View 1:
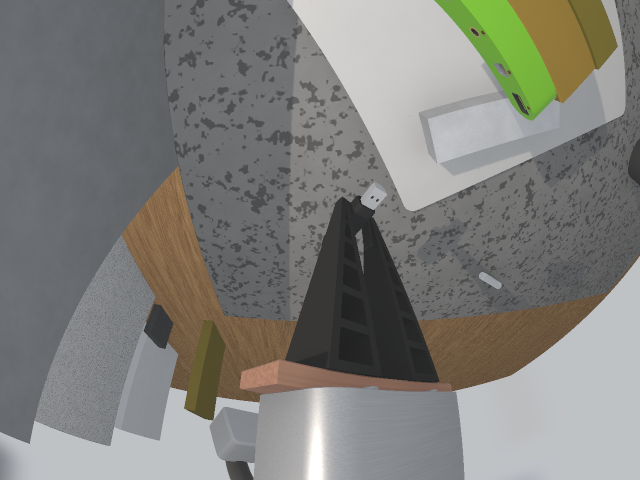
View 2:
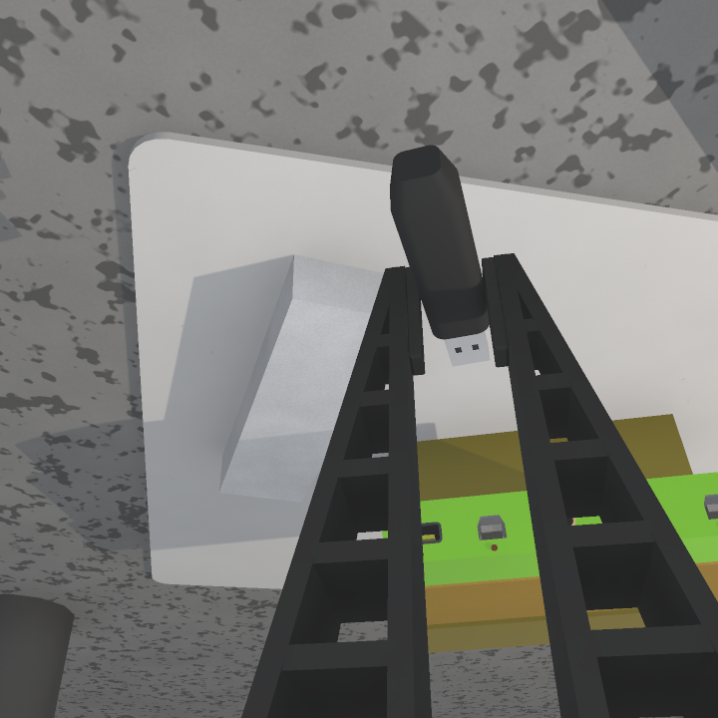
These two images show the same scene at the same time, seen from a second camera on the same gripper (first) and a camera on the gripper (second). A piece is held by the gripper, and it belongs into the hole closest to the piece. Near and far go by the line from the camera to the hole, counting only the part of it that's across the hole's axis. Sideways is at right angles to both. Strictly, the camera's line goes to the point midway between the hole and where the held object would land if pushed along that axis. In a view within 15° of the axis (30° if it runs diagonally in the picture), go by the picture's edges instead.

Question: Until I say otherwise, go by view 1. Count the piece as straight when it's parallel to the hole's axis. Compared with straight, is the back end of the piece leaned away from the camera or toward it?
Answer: Away from the camera

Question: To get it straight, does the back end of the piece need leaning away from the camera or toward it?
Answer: Toward the camera

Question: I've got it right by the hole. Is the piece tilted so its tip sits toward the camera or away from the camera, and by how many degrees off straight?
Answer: Tip toward the camera, 3°

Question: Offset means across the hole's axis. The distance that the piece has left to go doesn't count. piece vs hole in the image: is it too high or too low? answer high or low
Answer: low

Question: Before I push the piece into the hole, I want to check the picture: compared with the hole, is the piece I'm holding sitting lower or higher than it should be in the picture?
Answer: lower

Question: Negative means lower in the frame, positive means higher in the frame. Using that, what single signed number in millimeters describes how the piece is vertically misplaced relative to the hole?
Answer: -1.0 mm

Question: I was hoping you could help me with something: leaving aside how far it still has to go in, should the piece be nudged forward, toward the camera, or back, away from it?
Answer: forward

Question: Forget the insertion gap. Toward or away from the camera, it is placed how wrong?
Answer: Too far away from the camera

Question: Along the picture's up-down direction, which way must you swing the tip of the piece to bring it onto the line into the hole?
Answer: Downward

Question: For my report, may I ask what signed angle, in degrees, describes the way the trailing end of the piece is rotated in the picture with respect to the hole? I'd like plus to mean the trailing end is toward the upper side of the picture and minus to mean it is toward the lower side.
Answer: -6°
